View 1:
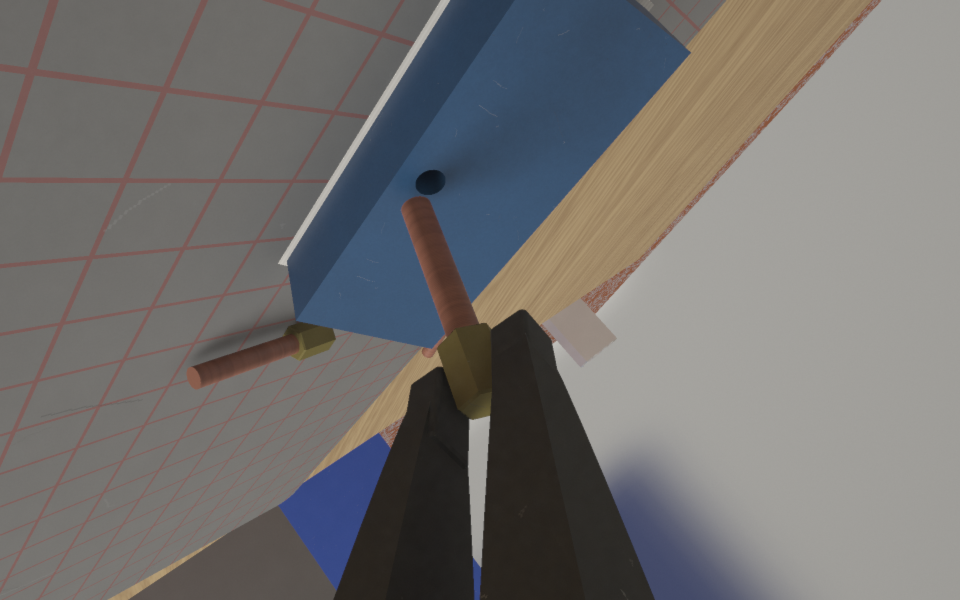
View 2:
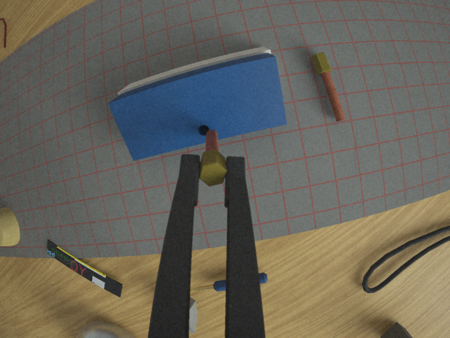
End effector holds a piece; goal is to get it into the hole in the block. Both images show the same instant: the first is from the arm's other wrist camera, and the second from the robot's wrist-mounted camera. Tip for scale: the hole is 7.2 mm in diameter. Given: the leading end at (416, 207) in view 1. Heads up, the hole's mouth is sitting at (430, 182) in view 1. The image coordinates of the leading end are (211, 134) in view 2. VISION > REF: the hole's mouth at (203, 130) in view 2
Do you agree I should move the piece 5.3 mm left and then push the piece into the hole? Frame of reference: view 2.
Not yet. Swing the piece's back end 5 degrees away from the camera, pivoting on its leading end. Then make that move, and slide it straight in.
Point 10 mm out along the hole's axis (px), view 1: (441, 210)
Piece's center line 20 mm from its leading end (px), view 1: (441, 274)
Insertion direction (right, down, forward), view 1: [-0.29, -0.73, 0.62]
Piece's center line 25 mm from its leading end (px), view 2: (212, 150)
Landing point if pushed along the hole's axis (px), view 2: (212, 131)
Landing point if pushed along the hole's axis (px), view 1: (411, 194)
